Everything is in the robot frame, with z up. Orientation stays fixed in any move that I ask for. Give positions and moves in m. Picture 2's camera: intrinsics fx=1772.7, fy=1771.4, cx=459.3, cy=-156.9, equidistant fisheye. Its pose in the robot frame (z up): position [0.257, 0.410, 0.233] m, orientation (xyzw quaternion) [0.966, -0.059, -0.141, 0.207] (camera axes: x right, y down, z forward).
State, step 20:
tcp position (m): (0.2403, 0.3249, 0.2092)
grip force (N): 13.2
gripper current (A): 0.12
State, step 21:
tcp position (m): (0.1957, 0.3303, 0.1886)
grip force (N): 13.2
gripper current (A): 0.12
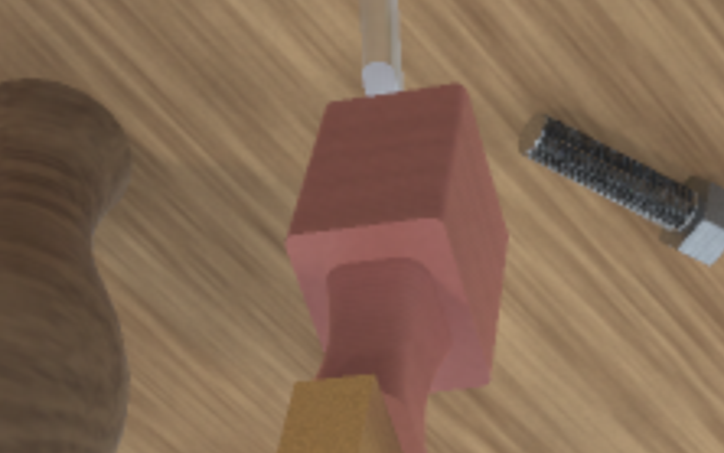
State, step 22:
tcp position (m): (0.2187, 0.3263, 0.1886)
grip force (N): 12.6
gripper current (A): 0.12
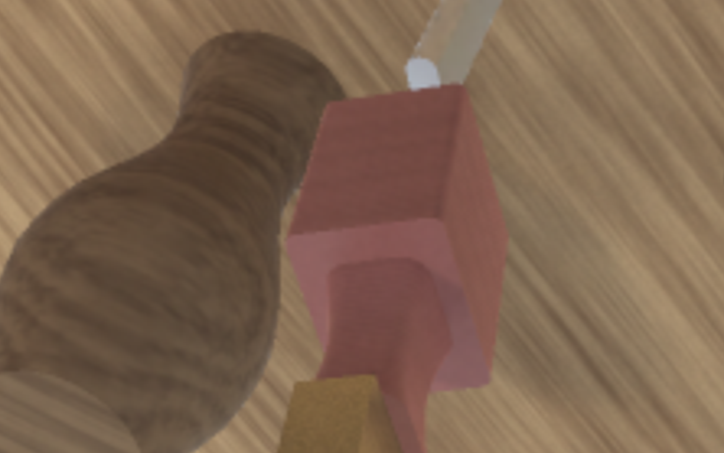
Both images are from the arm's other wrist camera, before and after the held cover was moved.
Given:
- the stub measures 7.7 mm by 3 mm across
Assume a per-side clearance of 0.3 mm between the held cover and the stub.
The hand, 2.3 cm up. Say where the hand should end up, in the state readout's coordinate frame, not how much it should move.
(0.2187, 0.3263, 0.2116)
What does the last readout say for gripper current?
0.12 A
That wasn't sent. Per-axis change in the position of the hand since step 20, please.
(-0.0216, 0.0014, -0.0206)
